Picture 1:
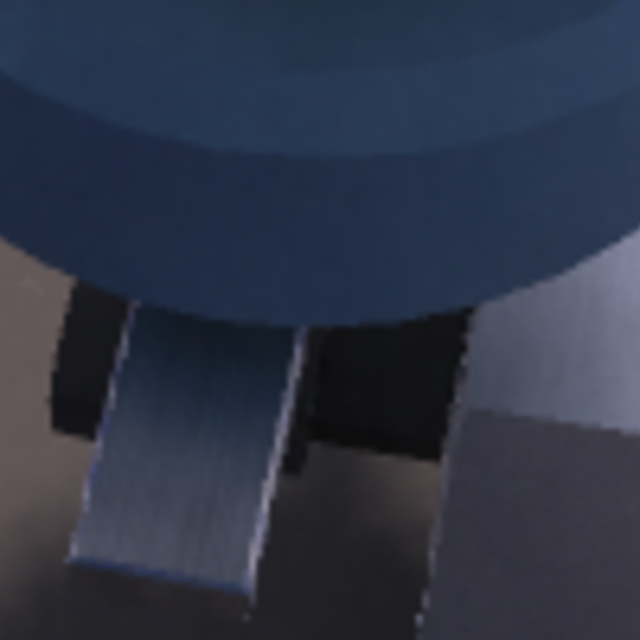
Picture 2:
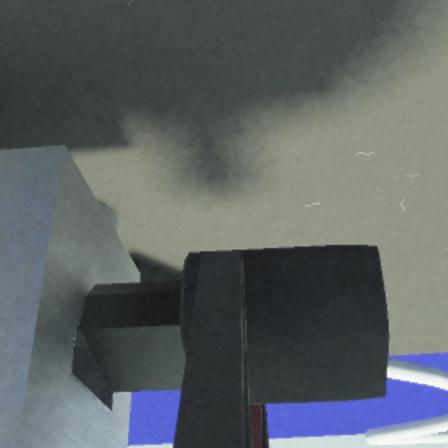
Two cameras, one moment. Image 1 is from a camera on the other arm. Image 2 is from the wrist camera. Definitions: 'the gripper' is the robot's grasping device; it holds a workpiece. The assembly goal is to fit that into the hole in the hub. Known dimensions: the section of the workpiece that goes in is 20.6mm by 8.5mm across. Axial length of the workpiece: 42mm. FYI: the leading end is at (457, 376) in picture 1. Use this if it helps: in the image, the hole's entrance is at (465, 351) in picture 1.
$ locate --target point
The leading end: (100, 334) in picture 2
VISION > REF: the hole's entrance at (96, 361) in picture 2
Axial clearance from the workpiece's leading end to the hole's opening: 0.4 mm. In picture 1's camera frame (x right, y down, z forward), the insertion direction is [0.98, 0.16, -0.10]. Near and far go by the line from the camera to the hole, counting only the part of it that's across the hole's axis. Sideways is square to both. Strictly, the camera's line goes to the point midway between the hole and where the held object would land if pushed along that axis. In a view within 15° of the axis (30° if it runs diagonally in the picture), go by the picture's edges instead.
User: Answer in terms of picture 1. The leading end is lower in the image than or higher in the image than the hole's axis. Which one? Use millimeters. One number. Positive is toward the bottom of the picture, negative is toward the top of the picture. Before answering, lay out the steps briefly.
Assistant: Leading end at (457, 376), hole at (465, 351)
Gap along the axis ≈ 0.4 mm
Pushed straight in, it lands at (460, 376)
Its miss has a component of 25.9 px toward the bottom of the picture
Scale that way ≈ 9.44 px/mm
Offset = 25.9 / 9.44 = 2.7 mm
=> 2.7
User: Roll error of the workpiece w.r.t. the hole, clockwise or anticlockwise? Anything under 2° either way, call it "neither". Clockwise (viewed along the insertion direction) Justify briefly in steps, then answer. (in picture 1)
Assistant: Across its leading end, its midline runs from (441, 460) to (472, 293)
Matched to the hole, that would run from (443, 453) to (470, 301)
So it's rolled about 9° clockwise
=> clockwise
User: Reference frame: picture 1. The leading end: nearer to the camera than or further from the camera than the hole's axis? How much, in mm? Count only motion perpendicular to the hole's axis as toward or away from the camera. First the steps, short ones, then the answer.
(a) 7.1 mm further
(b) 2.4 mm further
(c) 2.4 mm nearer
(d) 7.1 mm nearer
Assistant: Picture 1: leading end at (457, 376), hole at (465, 351)
Picture 2: leading end at (100, 334), hole at (96, 361)
Let g be the gap along the axis, d the offset away from picture 1's camera, and s the offset downward in picture 1
s ≈ 2.7 mm
In picture 1 it looks 0.4 mm out along the axis: 1.0 g + 0.02 d = 0.4
In picture 2 it looks -3.6 mm across the axis (down is positive): -0.59 d - 0.81 s = -3.6
Solving: g = 0.4 mm, d = 2.4 mm
=> b
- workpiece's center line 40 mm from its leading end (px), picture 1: (95, 315)
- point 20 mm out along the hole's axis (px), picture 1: (280, 324)
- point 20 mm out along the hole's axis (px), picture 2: (228, 354)
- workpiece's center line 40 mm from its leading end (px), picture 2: (365, 323)
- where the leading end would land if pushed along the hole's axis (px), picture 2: (97, 335)
